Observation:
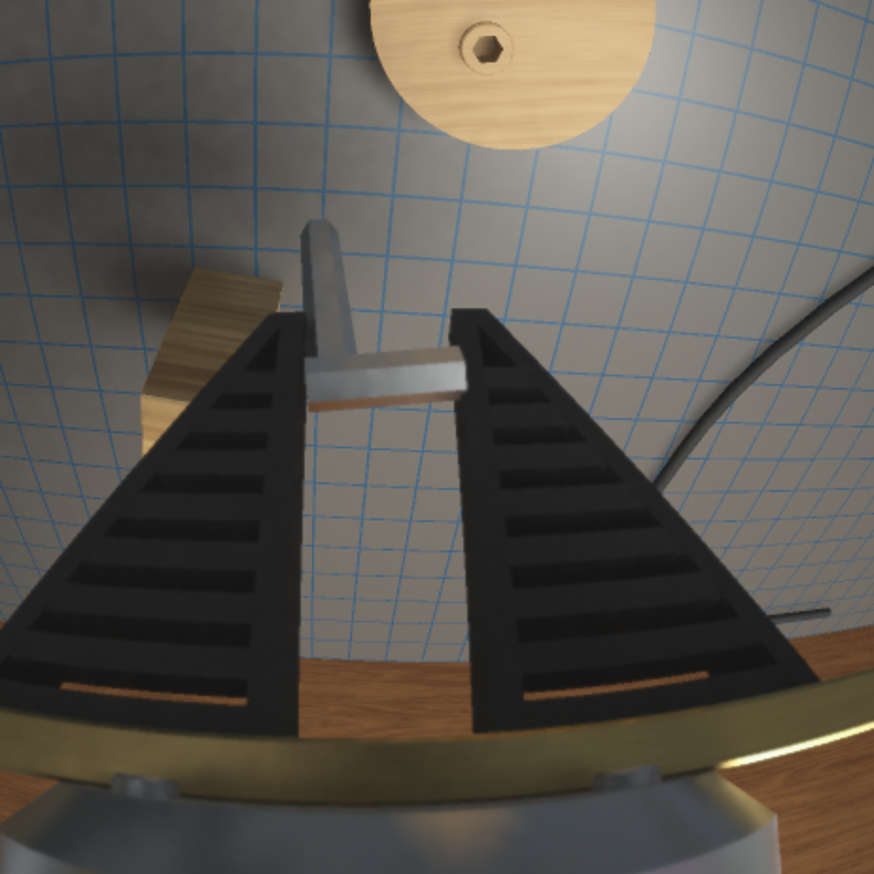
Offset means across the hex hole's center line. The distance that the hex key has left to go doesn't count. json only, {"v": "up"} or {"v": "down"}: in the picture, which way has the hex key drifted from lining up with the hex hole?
{"v": "down"}
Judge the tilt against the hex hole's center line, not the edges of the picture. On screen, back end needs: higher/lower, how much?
Lower, 2°
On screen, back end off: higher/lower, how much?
Higher, 2°
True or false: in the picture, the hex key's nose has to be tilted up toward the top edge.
True
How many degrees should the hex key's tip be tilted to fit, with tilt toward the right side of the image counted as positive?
6°
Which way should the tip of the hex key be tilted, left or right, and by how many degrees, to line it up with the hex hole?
Right, 6 degrees
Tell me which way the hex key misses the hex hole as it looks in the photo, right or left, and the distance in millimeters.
Left, 33.1 millimeters
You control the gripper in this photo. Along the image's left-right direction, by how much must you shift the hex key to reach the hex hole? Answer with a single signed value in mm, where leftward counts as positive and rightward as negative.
-33.1 mm
